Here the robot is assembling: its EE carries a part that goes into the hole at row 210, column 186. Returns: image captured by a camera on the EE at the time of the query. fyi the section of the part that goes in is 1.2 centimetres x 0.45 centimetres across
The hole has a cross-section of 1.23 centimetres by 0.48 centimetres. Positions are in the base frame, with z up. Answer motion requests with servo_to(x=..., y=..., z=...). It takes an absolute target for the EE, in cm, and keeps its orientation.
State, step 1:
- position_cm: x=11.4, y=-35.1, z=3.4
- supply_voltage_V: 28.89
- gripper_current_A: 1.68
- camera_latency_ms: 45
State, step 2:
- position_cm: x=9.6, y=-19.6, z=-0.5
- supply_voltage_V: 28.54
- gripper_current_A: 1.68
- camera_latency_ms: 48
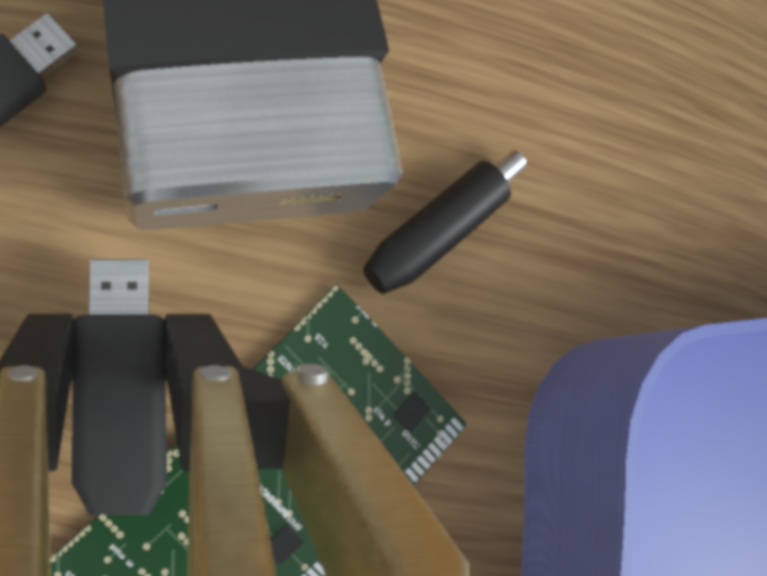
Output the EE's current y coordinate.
-19.6
